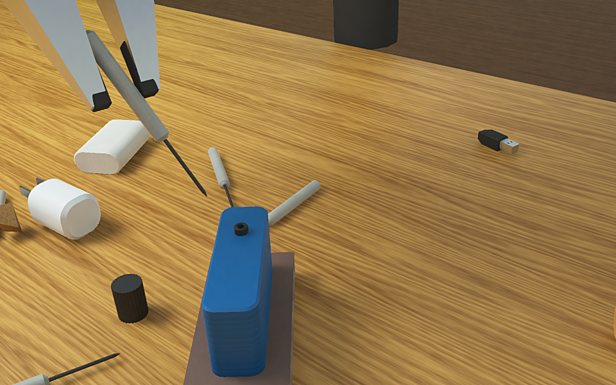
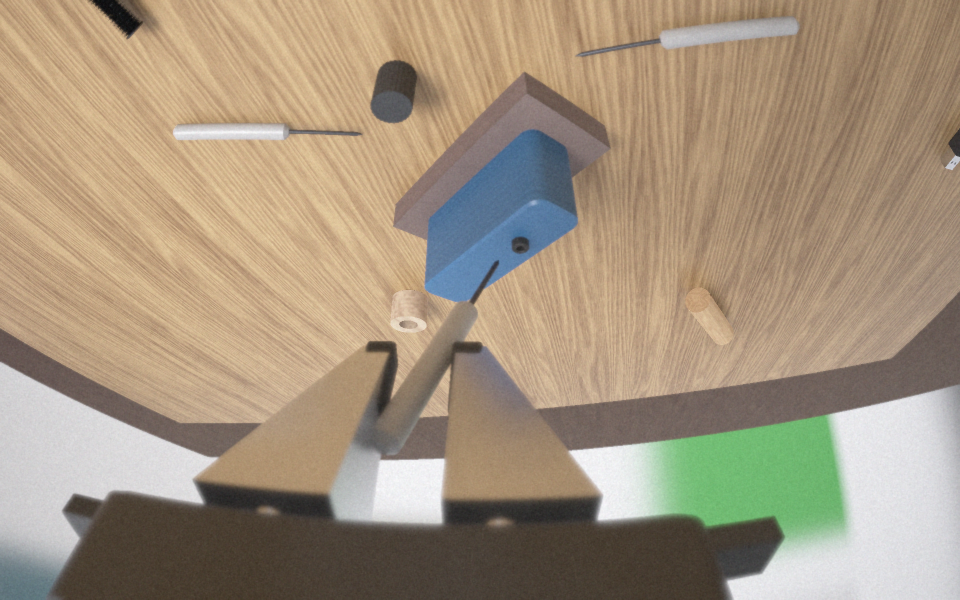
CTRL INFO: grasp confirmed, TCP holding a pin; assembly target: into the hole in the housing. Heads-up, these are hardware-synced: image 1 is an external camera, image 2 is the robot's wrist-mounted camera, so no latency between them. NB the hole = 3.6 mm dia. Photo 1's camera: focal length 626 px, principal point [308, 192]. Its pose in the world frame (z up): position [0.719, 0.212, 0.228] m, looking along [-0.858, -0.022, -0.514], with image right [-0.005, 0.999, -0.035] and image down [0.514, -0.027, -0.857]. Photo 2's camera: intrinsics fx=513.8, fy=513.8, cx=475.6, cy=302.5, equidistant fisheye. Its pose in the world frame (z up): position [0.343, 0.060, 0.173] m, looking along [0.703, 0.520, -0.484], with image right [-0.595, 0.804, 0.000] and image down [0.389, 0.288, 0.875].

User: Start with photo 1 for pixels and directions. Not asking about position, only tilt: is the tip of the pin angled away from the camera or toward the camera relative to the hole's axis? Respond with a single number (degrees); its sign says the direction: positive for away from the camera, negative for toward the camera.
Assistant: -19
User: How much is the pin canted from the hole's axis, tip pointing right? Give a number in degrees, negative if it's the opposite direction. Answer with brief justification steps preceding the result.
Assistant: Tip at [207, 196]
50 mm back along its center line: [143, 111]
If it were straight, that would be at [193, 100]
The difference has a component of 53.9 px left
At about 2.24 px/mm, that's 53.9 / 2.24 = 24.1 mm
Its tail end leans asin(24.1 / 50) = 29° that way, so its tip points right
=> 29
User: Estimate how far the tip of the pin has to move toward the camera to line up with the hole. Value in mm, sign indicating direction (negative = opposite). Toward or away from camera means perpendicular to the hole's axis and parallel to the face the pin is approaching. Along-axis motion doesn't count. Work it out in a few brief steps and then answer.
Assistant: Photo 1: tip at [207, 196], hole at [240, 225]
Photo 2: tip at [498, 260], hole at [520, 249]
Let g be the gap along the axis, d the offset away from photo 1's camera, and s the offset to the right in photo 1
s ≈ -14.4 mm
In photo 1 it looks 16.0 mm out along the axis: 0.83 g + 0.55 d + 0.02 s = 16.0
In photo 2 it looks 3.4 mm out along the axis: 0.82 g - 0.48 d + 0.3 s = 3.4
Solving: g = 14.2 mm, d = 8.2 mm
=> 8.2
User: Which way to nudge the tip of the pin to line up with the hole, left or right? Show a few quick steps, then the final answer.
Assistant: Tip at [207, 196], hole at [240, 225]
Gap along the axis ≈ 14.1 mm
Pushed straight in, it lands at [210, 220]
Its miss has a component of 29.5 px left
Scale that way ≈ 2.05 px/mm
Offset = 29.5 / 2.05 = 14.4 mm
=> right
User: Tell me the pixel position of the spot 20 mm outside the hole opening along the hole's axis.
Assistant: [237, 190]
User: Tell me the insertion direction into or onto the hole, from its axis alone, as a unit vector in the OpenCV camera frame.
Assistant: [0.03, 0.86, 0.51]
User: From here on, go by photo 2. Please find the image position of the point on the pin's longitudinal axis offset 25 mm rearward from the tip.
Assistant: [476, 294]
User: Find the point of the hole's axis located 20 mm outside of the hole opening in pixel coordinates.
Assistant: [523, 293]
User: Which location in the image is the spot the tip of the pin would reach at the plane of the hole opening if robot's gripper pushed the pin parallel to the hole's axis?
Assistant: [497, 228]
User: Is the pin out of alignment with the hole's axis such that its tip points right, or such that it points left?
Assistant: right
